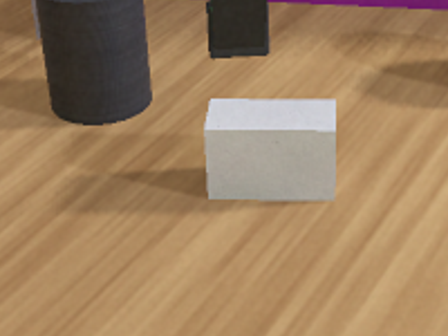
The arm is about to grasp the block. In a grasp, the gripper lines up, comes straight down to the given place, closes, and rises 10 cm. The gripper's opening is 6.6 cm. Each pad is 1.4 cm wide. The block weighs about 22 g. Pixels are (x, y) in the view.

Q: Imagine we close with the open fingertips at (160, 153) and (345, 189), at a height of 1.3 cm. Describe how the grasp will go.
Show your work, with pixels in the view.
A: Way in: clear.
The fingers overlap it by 1.5 cm from their tips.
They meet a corner or a slope.
That's too steep for friction to hold.
Answer: It slips out as the fingers close.
